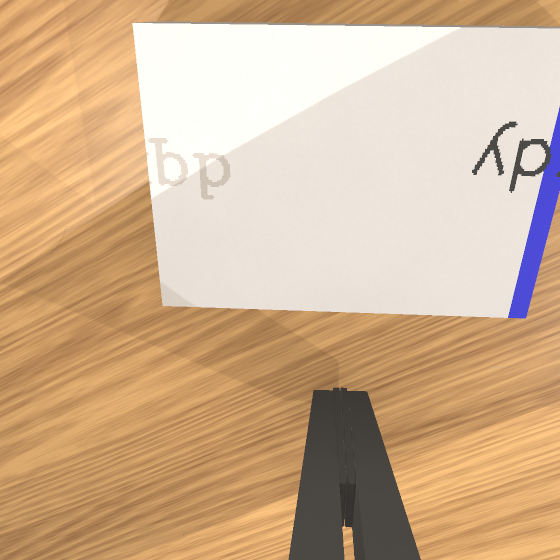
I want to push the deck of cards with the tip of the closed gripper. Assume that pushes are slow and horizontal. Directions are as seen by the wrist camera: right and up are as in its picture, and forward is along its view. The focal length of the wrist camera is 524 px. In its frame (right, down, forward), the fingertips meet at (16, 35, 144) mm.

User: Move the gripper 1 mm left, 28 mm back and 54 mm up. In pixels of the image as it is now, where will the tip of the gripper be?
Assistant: (348, 197)

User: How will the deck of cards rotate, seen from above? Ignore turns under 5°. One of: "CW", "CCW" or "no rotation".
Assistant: no rotation
